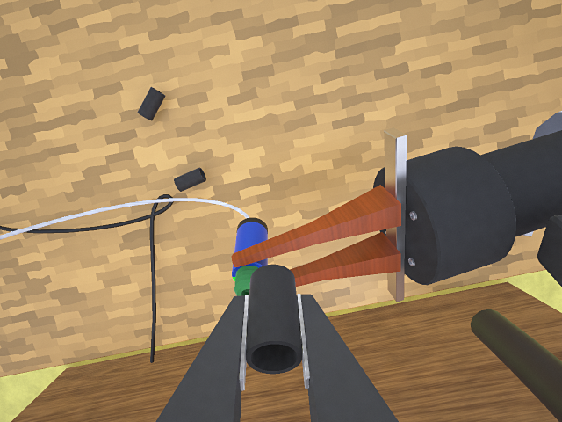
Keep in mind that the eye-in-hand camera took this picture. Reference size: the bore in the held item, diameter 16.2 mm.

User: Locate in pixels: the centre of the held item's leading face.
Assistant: [272, 280]

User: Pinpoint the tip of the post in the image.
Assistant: [248, 294]

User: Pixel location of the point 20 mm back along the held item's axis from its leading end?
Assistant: [273, 317]

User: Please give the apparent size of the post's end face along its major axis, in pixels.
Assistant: 23

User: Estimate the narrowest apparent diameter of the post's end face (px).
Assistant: 16

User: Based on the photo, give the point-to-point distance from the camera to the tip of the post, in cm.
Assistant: 17.8 cm

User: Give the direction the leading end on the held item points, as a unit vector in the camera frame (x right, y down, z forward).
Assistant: [-0.03, -0.56, 0.83]

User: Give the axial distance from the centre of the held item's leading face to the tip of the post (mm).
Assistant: 18

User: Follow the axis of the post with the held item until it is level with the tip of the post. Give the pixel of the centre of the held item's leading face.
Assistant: [272, 253]

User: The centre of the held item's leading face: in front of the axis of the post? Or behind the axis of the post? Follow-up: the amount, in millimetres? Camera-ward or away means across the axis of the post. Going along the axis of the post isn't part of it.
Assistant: 29 mm in front

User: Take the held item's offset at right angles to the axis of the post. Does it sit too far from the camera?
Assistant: No.
